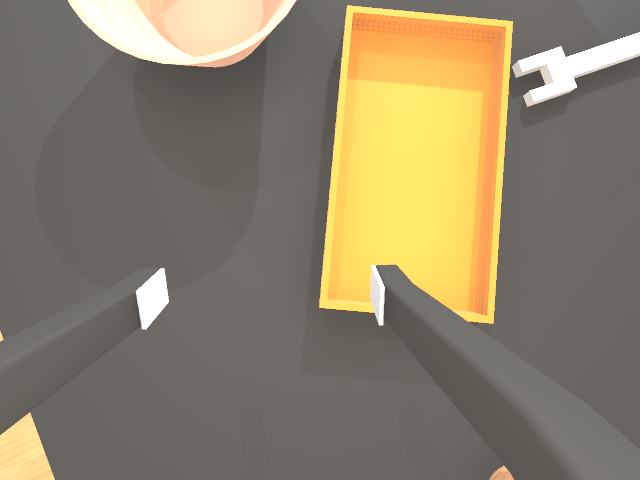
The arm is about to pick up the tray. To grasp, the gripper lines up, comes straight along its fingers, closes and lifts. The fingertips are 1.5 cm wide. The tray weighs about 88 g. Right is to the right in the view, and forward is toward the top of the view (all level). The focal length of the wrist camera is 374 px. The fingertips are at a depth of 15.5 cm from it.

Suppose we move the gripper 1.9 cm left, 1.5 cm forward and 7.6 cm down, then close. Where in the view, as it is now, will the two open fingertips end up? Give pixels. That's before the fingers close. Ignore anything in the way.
(185, 253) and (321, 251)

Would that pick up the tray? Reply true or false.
false

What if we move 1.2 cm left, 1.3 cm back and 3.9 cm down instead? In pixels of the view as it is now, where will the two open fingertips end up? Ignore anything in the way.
(173, 306) and (337, 303)

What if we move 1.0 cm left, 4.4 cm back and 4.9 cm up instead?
(53, 460) and (360, 453)
